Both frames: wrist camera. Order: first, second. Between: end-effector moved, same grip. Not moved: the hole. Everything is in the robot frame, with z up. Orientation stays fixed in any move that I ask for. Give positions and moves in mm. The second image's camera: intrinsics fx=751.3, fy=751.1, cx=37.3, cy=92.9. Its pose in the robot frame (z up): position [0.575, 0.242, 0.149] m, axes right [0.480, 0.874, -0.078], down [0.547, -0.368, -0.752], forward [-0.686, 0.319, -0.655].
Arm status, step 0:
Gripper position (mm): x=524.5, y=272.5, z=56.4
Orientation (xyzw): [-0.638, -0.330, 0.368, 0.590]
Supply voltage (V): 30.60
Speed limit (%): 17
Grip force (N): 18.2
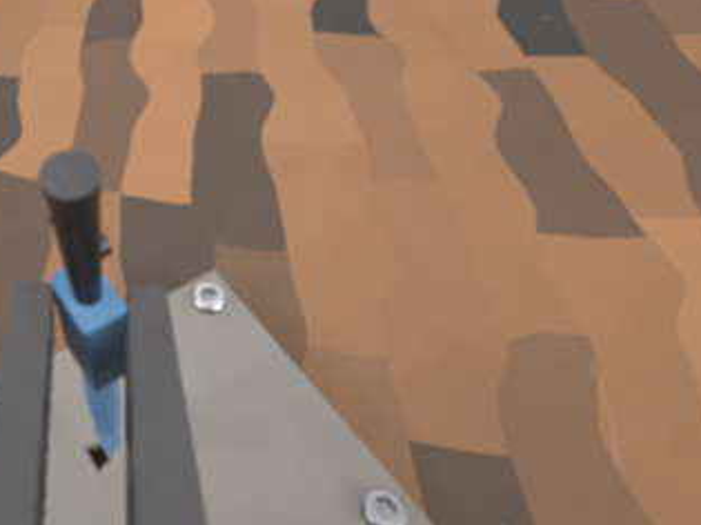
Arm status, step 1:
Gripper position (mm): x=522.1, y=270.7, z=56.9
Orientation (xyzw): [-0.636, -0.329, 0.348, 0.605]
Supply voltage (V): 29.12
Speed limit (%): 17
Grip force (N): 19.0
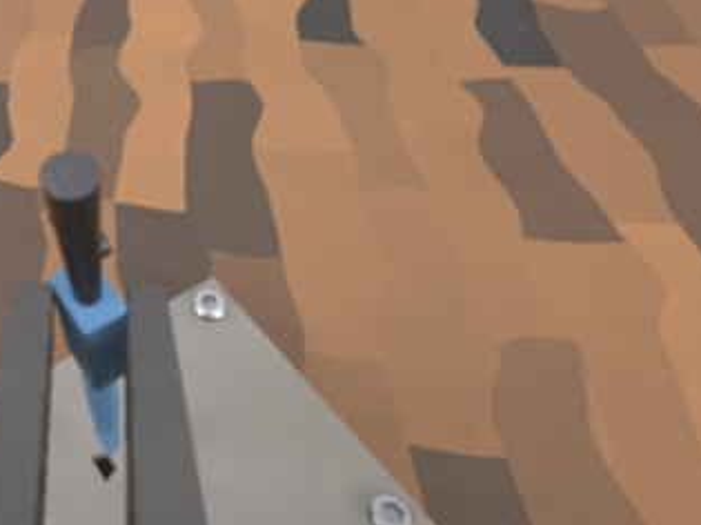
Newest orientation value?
[-0.636, -0.329, 0.348, 0.605]
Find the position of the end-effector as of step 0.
x=524.5, y=272.5, z=56.4
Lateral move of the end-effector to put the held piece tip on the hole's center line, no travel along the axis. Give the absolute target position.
x=522.1, y=269.6, z=56.9
